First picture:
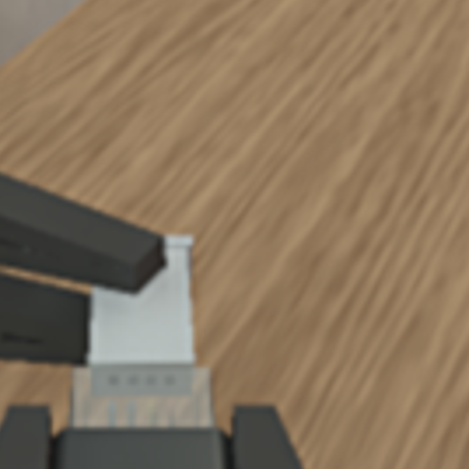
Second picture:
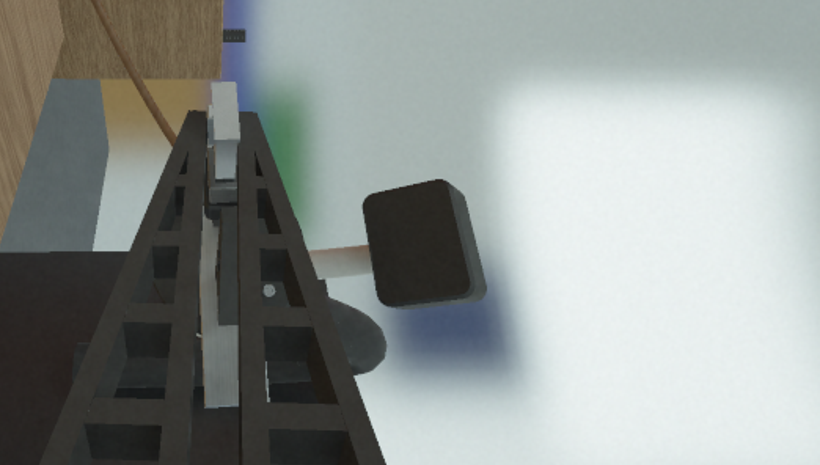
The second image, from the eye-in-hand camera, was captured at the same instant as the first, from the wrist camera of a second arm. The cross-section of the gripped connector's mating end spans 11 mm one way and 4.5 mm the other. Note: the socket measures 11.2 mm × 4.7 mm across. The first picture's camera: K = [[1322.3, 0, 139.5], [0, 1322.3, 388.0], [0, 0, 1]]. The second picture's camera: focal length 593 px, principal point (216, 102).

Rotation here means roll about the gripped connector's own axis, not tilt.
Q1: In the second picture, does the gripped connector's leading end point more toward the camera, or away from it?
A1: away
